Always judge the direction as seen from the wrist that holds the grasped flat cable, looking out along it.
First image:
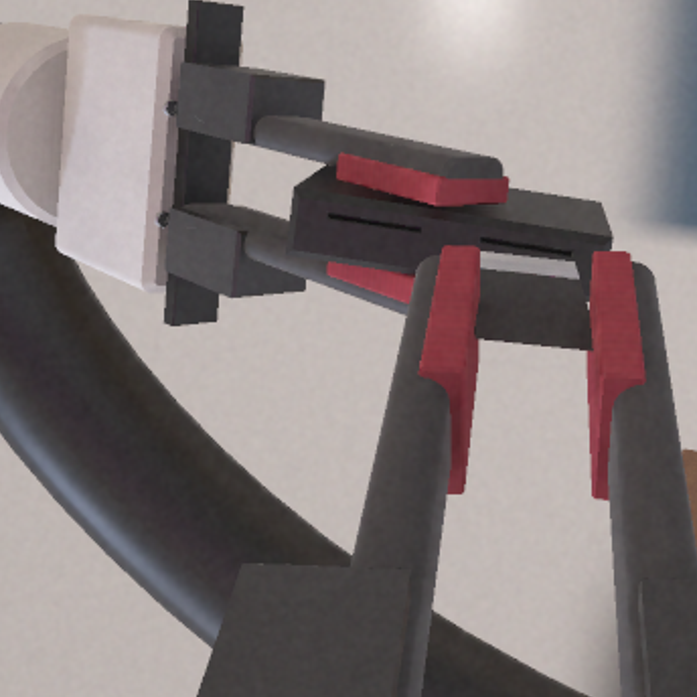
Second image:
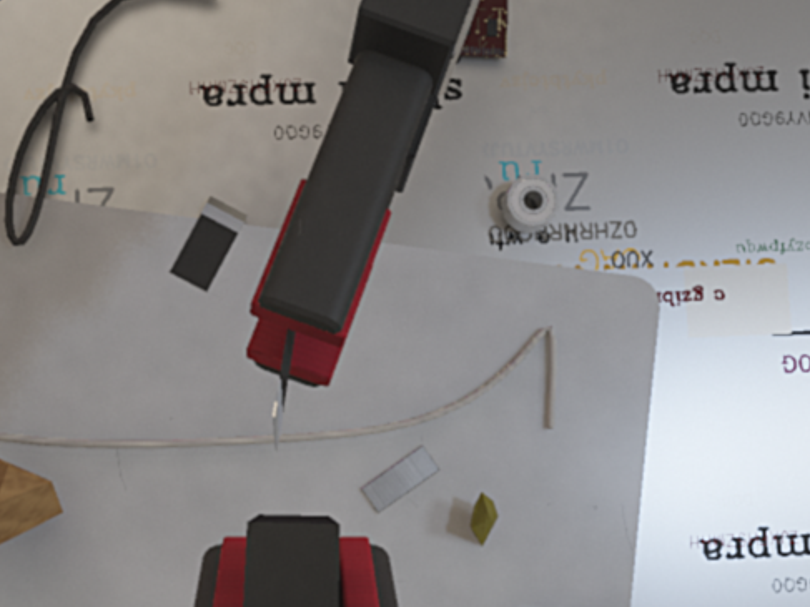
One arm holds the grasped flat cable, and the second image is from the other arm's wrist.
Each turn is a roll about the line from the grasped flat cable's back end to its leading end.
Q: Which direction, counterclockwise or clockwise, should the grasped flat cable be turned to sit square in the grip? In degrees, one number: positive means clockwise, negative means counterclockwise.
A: -6
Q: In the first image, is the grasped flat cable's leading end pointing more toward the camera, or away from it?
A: away
